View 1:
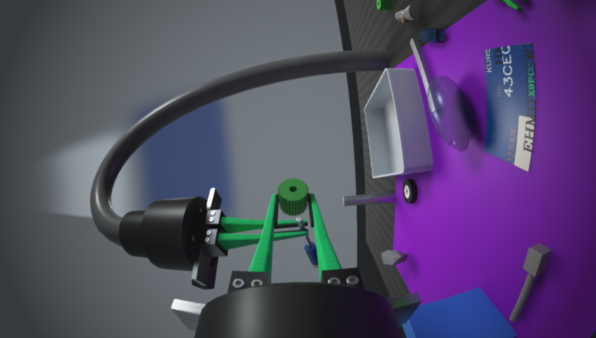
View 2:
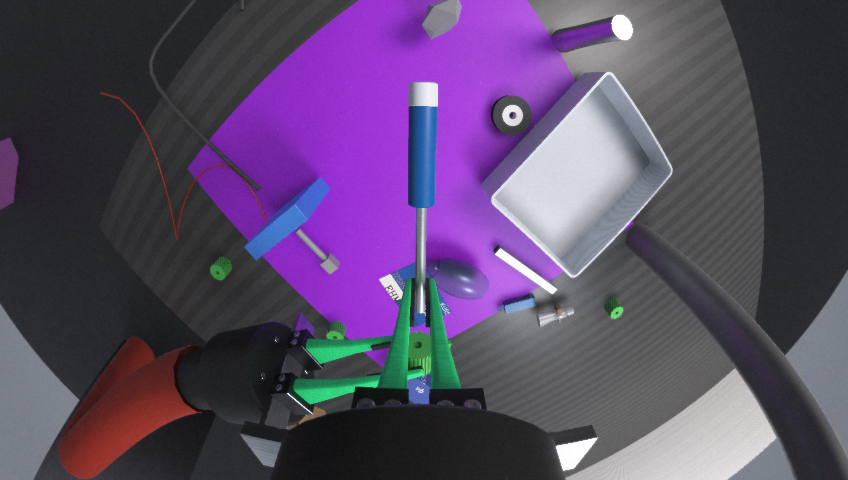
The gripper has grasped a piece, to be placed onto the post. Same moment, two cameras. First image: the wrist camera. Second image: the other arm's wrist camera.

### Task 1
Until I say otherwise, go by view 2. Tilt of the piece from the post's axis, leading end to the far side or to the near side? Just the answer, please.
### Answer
Near side

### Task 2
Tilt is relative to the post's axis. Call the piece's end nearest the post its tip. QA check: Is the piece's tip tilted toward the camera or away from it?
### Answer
The tip is tilted 12° toward the camera.

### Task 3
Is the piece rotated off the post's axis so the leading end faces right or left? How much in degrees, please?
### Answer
0°

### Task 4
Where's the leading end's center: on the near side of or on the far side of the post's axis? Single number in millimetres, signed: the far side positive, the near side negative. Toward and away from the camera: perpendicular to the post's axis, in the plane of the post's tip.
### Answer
0.3
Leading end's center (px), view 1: [293, 204]
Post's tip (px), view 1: [299, 219]
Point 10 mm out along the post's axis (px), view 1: [296, 213]
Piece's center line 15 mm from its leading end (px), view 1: [293, 193]
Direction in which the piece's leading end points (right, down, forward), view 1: [0.00, 0.70, 0.71]
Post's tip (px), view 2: [420, 311]
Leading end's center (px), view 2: [417, 344]
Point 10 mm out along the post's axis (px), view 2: [419, 325]
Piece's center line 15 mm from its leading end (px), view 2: [417, 358]
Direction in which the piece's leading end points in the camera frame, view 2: [0.01, -0.84, -0.55]
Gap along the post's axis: 25.9 mm
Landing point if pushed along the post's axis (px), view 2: [417, 310]
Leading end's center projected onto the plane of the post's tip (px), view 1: [299, 220]
